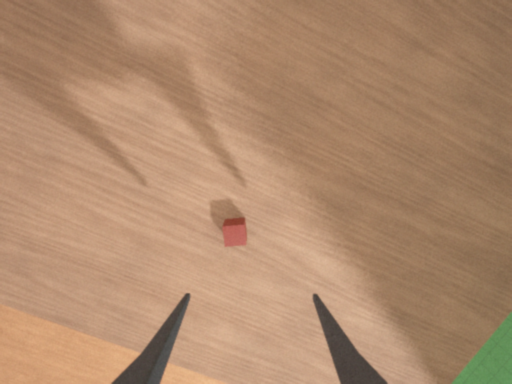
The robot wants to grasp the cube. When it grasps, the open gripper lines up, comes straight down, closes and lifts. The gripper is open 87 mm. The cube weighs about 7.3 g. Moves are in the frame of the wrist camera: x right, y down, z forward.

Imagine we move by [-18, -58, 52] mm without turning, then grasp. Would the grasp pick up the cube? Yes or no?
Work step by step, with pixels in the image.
Open fingertips: [187, 208] and [279, 209]
Their height above the table: 8 mm
Way in: clear.
Between the pads: nothing. They close 8 mm to the side of it.
Answer: No

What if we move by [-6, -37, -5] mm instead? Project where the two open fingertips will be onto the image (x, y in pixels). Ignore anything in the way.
[179, 245] and [305, 246]

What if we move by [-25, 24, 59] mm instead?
[182, 292] and [271, 292]
